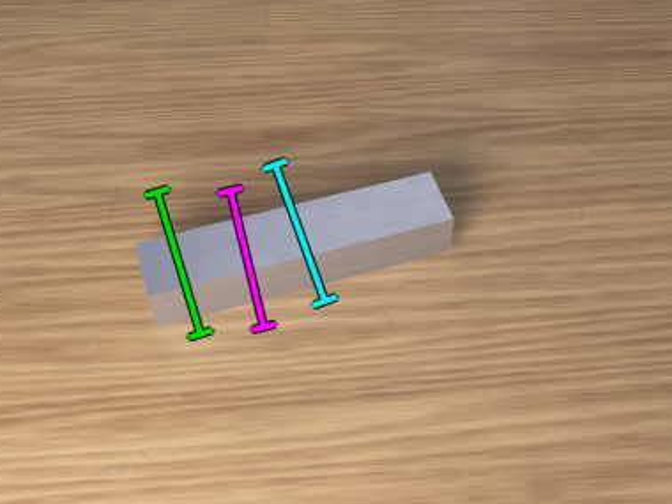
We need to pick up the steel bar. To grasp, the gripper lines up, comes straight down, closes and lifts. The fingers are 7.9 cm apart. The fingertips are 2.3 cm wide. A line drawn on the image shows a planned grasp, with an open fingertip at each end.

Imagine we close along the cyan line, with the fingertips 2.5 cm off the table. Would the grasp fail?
Yes.
